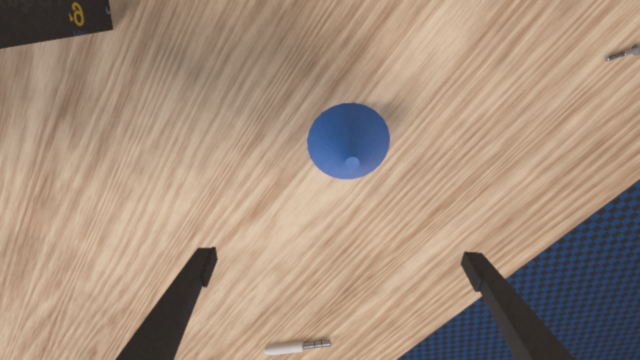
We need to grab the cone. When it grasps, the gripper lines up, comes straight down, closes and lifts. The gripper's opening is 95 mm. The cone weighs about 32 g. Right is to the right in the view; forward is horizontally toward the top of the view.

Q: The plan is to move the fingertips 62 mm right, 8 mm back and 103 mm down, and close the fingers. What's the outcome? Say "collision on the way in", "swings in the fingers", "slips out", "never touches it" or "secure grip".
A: collision on the way in

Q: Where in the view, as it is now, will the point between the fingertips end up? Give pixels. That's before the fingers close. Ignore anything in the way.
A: (423, 157)

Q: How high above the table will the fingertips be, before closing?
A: 19 mm
